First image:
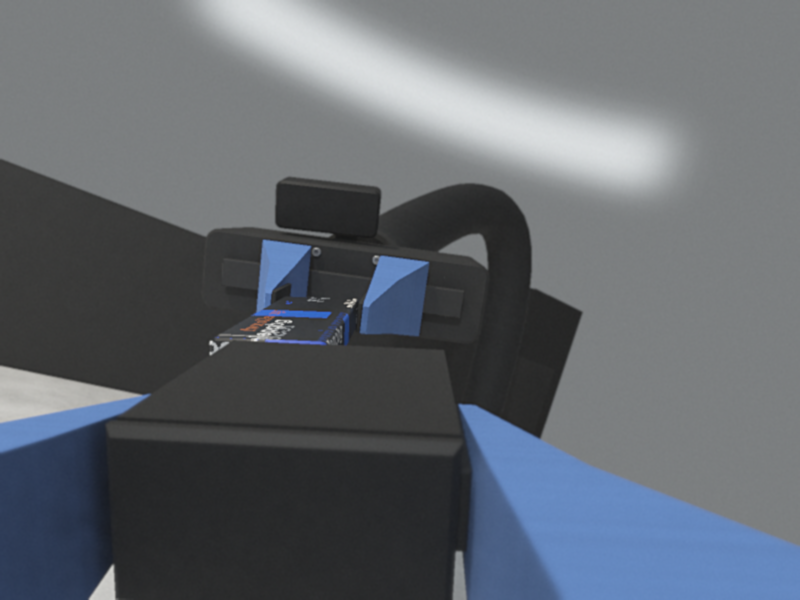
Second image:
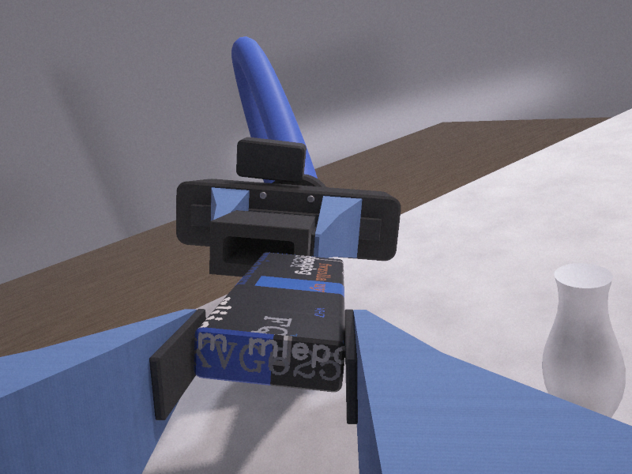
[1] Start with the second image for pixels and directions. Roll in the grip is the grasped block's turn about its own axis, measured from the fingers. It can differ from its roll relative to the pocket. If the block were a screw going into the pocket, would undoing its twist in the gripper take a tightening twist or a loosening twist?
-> It would take a loosening twist of 6 degrees.
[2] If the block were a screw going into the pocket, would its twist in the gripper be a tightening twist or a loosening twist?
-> It would be a tightening twist of 6 degrees.
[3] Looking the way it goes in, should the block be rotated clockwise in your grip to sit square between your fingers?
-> No
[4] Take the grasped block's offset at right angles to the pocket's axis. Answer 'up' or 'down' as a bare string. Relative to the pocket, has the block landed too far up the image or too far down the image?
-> down
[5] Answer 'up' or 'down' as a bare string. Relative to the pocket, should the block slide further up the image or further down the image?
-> up
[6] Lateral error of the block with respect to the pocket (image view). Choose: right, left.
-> Right
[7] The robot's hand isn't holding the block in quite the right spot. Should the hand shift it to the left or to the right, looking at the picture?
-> It should shift it to the left.
